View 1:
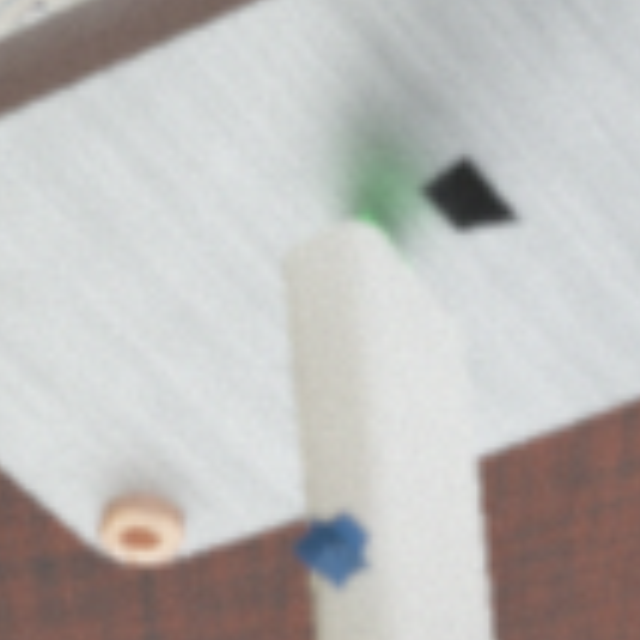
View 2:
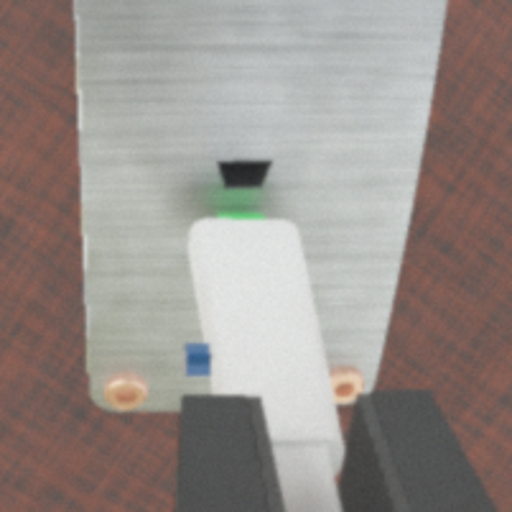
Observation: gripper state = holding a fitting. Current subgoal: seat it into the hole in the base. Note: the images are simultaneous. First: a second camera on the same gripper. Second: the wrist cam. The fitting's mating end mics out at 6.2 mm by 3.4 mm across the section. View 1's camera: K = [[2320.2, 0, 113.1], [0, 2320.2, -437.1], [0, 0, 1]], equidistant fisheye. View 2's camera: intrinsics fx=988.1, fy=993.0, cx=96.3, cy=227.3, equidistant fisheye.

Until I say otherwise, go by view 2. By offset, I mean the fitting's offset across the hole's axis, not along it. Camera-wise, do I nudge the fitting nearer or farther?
nearer
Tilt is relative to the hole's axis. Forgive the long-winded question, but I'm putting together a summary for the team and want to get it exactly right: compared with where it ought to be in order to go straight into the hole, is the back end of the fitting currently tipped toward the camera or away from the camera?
Toward
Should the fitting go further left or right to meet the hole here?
right
